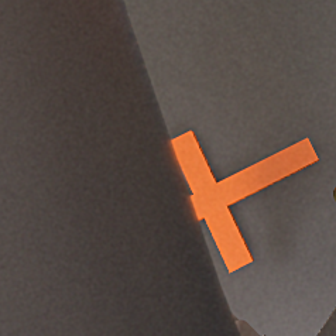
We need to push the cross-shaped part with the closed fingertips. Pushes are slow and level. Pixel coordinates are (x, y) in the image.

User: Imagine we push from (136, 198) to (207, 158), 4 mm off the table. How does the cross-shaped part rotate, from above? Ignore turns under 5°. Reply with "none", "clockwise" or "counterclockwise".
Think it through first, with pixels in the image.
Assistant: In the image, it goes mostly right.
The center of mass is at (211, 200).
The push's line passes above the center of mass.
Pushing right, above the center of mass, turns it clockwise.
Answer: clockwise
